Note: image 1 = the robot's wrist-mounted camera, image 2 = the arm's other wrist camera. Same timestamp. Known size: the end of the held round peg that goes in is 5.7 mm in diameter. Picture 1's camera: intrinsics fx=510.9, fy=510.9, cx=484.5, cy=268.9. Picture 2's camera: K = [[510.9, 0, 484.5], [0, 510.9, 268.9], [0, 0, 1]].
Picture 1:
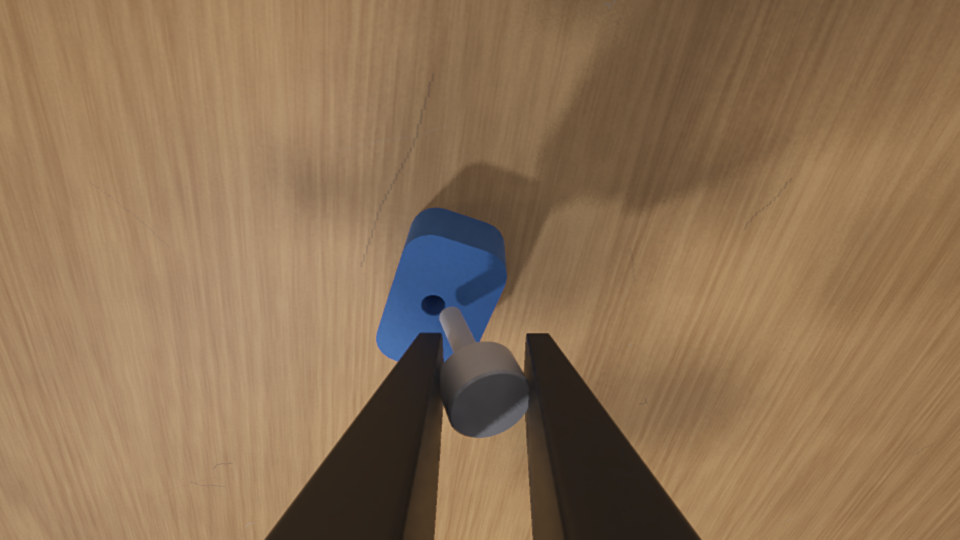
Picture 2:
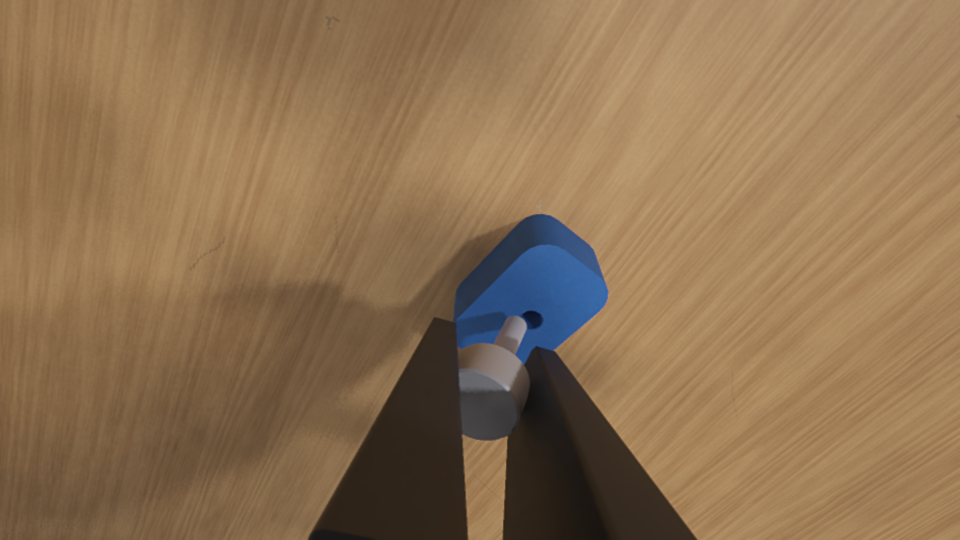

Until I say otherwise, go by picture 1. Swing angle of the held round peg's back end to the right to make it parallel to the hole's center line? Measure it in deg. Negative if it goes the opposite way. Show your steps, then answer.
Tip at [450, 316]
30 mm back along its center line: [487, 398]
If it were straight, that would be at [441, 402]
The difference has a component of 45.6 px to the right
At about 4.99 px/mm, that's 45.6 / 4.99 = 9.1 mm
Its back end leans asin(9.1 / 30) = 18° that way, so its tip points to the left
Answer: -18
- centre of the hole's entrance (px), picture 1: [433, 305]
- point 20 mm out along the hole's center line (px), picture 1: [425, 354]
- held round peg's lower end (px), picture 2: [515, 325]
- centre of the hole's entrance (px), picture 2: [530, 320]
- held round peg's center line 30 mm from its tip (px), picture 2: [479, 399]
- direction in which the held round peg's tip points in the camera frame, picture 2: [0.29, -0.40, 0.87]
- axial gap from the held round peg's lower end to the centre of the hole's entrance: 4.4 mm
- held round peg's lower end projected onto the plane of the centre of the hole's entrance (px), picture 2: [514, 315]
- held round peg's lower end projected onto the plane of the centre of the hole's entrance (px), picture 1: [451, 306]
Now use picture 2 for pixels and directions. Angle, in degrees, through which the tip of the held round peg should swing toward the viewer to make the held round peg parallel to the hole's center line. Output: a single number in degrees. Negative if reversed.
9
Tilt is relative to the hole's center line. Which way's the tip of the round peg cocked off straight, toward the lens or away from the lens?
Away
